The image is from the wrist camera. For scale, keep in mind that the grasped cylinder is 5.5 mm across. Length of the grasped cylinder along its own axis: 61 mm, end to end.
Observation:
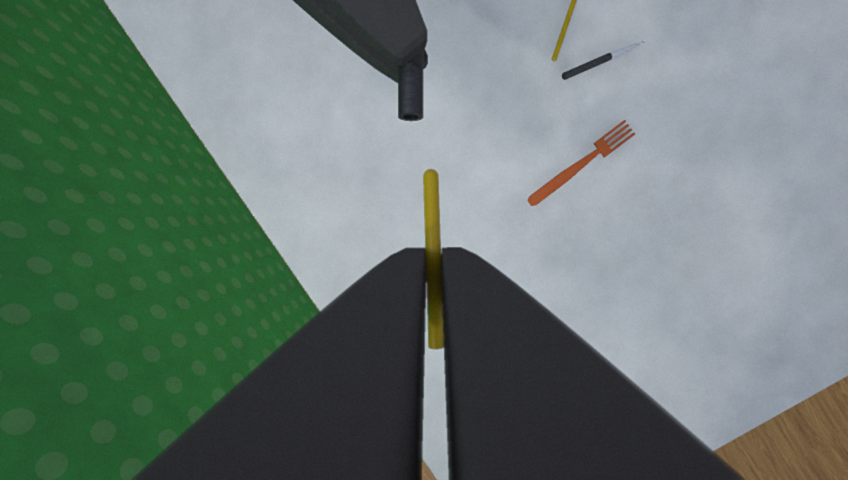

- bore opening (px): (410, 117)
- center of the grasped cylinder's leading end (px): (430, 169)
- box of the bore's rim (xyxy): [402, 114, 418, 119]
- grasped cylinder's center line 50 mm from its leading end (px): (435, 314)
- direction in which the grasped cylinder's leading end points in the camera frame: [-0.03, -1.00, 0.04]
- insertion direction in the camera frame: [0.00, -1.00, 0.00]
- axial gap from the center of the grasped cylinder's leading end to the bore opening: 21.0 mm
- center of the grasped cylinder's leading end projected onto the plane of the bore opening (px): (430, 108)
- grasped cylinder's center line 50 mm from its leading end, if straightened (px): (430, 313)
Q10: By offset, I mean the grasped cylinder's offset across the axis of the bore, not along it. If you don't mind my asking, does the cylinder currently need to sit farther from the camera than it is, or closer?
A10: farther
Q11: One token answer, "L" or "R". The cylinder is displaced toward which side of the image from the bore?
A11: R
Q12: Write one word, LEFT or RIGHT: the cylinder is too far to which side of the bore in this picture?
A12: RIGHT
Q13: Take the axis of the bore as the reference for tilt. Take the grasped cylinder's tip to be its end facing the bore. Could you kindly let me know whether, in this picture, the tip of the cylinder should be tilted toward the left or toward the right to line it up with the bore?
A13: The tip should be tilted toward the right.
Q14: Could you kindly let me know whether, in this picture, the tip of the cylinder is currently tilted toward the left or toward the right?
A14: The tip is tilted toward the left.
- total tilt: 3.0°
